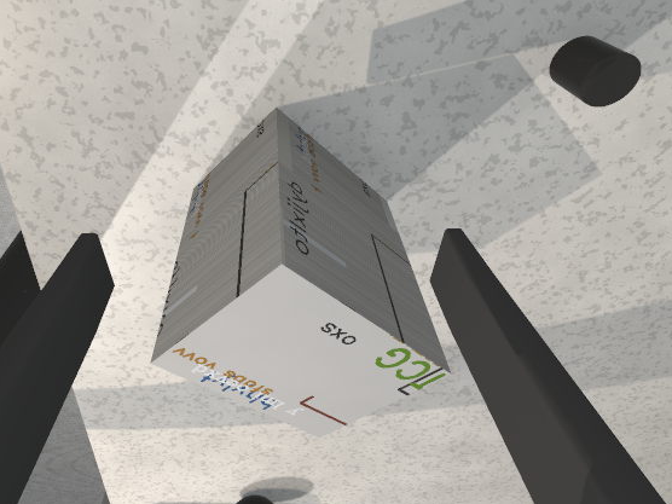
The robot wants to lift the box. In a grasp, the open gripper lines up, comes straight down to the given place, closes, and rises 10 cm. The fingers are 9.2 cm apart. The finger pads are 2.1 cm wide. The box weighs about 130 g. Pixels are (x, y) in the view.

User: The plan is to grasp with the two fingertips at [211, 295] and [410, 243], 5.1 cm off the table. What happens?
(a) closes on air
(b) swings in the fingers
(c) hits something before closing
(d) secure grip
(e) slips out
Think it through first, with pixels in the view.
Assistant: Way in: clear.
The fingers overlap it by 4.8 cm from their tips.
Width at the pads: 8.1 cm
Once gripped, the pads press on it about 20° from head-on.
Weight: about 130 g
Center of mass: [296, 263], 0.4 cm horizontally from the middle of where it's gripped
The pads can hold that.
Answer: d
